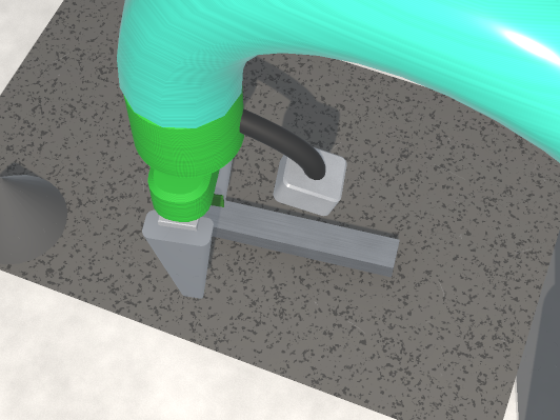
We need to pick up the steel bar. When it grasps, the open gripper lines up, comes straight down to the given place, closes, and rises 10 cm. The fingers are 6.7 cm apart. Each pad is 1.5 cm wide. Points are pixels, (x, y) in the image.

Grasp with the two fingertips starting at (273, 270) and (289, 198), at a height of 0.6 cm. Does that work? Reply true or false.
true
